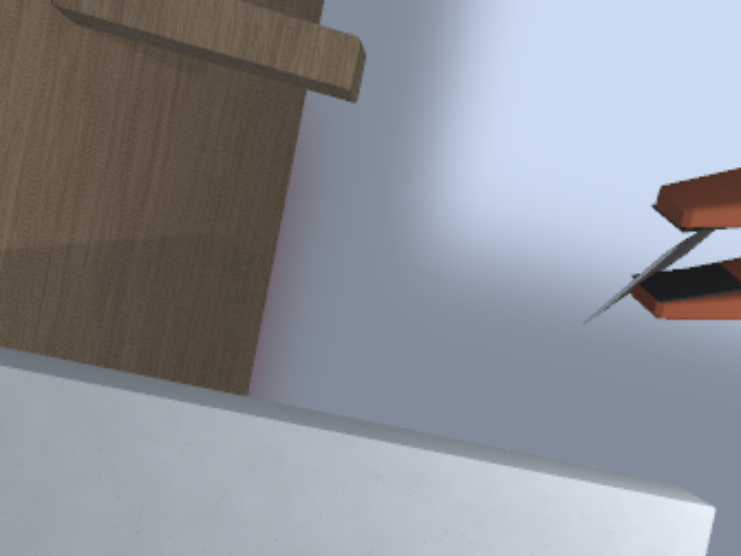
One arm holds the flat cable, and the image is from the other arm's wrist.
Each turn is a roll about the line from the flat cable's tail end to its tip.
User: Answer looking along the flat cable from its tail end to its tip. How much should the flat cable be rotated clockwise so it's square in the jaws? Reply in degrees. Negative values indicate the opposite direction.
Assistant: +29
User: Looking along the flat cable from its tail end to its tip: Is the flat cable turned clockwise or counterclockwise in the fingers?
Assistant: Counterclockwise
